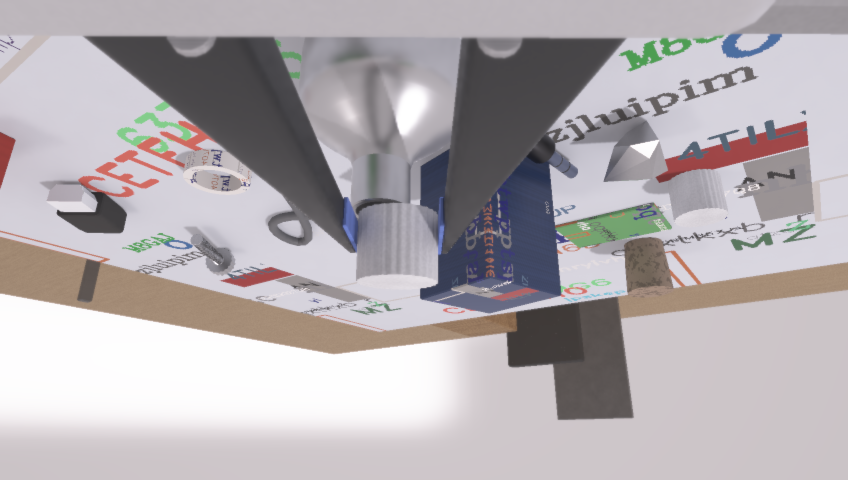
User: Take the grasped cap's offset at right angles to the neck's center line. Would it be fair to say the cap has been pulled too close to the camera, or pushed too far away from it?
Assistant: pulled

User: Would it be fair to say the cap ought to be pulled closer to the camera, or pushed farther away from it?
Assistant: pushed

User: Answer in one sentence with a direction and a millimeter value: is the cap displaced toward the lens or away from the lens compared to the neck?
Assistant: It is displaced 3.5 mm toward the lens.

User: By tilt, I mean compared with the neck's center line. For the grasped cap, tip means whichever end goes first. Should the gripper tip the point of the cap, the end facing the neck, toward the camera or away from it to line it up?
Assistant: Away from it

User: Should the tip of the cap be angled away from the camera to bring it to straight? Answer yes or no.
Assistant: yes

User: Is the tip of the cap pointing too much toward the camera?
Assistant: Yes

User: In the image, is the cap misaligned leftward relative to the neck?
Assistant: No

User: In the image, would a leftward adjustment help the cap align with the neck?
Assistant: Yes

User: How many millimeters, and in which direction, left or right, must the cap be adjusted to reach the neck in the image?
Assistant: 6.0 mm, left
